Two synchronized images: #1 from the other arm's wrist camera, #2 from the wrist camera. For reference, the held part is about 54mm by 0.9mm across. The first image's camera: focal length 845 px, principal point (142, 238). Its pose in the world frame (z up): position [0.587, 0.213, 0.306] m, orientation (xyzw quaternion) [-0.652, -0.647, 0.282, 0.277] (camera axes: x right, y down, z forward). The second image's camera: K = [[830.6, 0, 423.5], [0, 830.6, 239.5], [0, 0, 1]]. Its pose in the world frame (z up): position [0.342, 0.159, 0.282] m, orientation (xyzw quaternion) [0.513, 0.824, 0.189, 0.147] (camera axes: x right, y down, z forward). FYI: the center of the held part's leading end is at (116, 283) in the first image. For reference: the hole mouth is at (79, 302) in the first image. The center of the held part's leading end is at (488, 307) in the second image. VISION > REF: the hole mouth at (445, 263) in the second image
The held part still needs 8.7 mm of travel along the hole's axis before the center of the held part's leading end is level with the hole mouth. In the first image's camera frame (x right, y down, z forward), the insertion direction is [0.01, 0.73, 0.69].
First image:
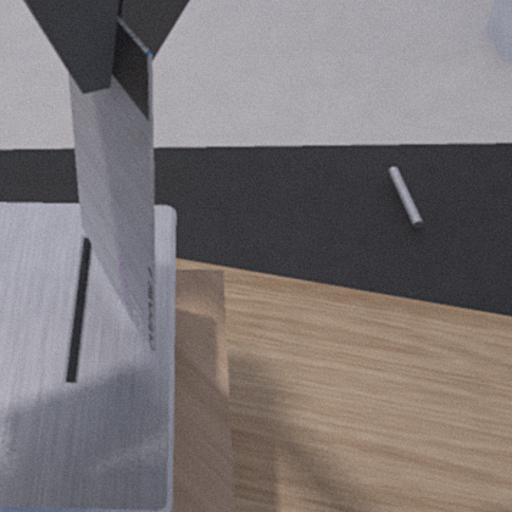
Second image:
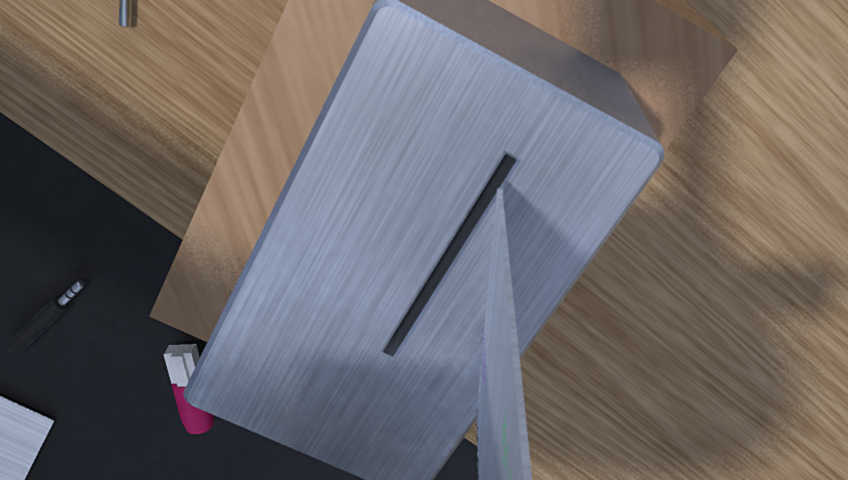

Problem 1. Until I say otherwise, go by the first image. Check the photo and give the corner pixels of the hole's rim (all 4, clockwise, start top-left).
(83, 235), (92, 236), (75, 381), (65, 380)
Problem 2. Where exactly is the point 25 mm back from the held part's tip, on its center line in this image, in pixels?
(112, 215)
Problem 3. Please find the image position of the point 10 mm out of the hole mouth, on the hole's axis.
(77, 278)
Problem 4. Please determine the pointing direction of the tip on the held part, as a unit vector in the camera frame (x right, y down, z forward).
[0.02, 0.75, 0.67]
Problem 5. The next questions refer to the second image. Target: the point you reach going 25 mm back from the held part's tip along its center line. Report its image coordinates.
(491, 377)
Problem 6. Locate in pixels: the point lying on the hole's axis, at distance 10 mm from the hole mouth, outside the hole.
(444, 287)
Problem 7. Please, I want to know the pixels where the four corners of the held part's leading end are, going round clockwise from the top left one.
(496, 194), (501, 194), (480, 407), (476, 407)
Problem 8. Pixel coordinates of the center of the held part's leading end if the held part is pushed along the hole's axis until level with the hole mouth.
(487, 286)
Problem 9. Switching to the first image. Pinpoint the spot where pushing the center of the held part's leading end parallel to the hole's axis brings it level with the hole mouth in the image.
(117, 304)
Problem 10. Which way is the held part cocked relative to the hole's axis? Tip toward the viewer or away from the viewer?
Toward
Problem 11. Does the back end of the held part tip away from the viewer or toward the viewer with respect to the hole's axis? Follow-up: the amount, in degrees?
Away, 1.7 degrees
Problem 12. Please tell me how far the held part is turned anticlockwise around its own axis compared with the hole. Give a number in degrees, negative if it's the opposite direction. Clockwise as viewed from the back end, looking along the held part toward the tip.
25.1
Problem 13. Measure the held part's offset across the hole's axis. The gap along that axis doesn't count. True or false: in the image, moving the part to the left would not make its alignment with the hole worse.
True
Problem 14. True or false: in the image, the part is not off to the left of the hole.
True
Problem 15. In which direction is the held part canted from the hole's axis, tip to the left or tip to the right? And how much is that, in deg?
Right, 0.4 degrees
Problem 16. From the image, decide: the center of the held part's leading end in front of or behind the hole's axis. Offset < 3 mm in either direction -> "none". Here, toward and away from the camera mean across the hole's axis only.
none
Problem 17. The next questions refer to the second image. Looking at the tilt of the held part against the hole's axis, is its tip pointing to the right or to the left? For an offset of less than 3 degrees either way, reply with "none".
none
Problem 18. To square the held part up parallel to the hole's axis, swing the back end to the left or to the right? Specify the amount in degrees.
Left, 0.2 degrees
